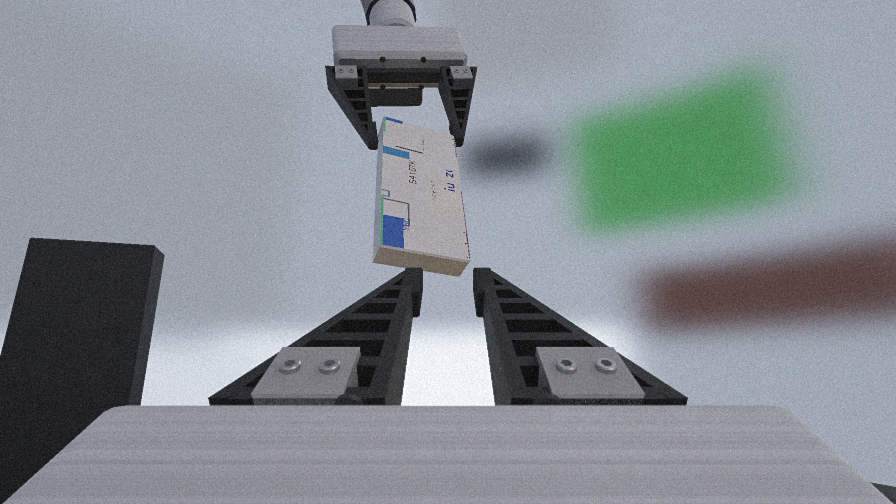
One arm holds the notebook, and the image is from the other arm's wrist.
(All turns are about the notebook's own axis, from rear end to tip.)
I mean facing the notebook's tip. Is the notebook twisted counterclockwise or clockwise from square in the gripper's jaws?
clockwise
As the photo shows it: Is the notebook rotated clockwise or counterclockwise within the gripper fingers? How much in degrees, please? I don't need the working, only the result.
clockwise, 15.0°
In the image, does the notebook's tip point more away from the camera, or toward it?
toward
